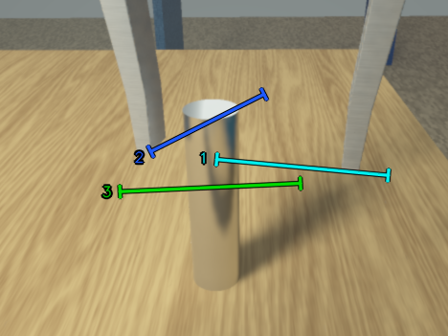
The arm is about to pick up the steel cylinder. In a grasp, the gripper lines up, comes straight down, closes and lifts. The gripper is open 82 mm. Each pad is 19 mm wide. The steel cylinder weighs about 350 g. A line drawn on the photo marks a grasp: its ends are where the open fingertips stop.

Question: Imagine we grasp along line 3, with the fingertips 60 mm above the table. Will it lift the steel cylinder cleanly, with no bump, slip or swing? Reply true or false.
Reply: true
